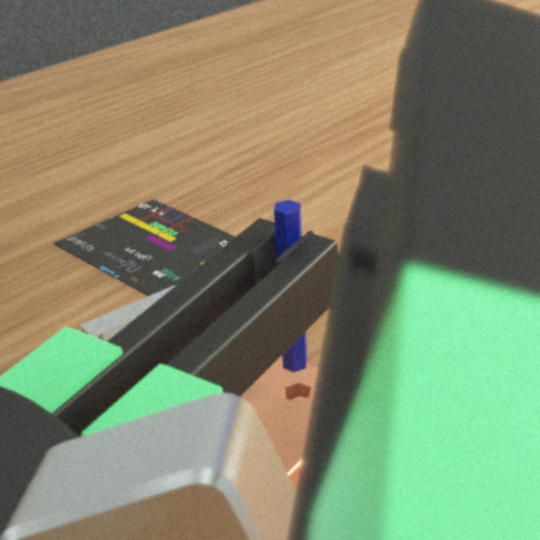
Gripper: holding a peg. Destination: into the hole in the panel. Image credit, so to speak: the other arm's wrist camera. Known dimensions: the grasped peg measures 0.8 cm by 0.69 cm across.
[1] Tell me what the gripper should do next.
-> Move the peg 3 mm towards the camera. Then slide it straight in.
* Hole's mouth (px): (297, 392)
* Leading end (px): (295, 364)
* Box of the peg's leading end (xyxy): [283, 357, 307, 372]

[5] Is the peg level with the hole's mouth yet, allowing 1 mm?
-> No
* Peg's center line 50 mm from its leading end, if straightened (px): (282, 220)
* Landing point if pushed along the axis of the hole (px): (297, 385)
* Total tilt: 2°
